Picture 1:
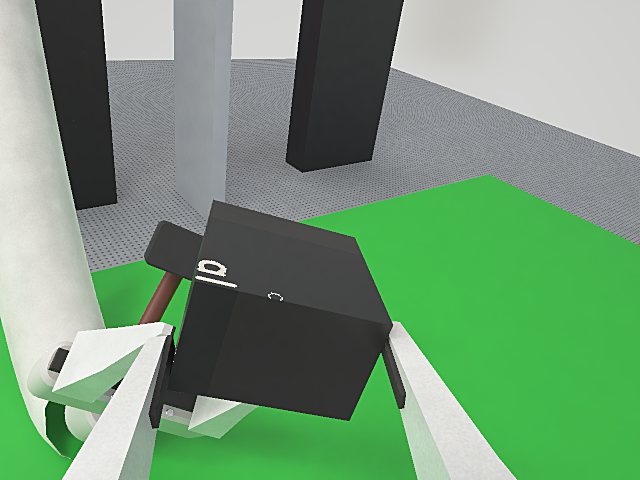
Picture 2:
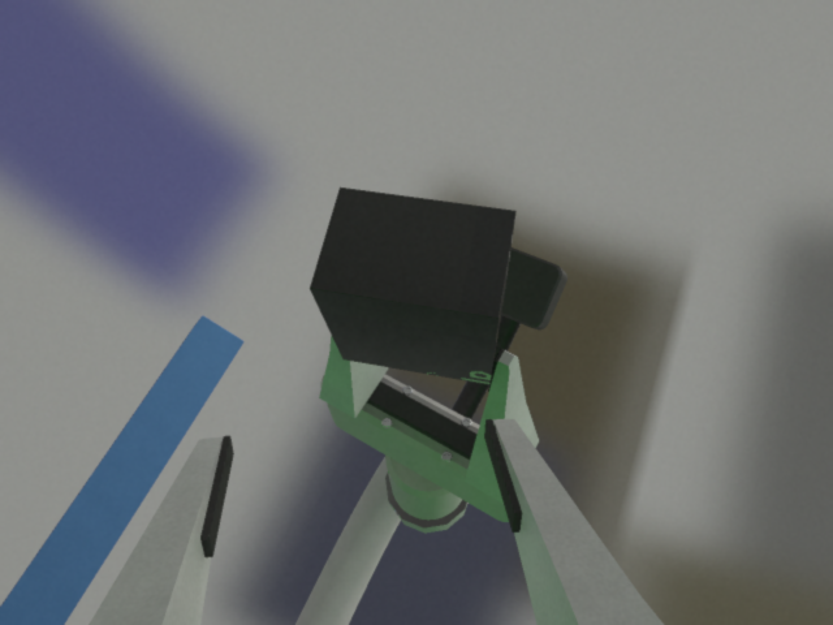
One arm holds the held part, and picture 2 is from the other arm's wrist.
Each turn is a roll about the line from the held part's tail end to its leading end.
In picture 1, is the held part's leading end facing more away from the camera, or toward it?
away
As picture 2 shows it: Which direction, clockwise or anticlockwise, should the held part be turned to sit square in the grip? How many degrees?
19° clockwise
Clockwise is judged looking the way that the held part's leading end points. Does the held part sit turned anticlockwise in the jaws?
no
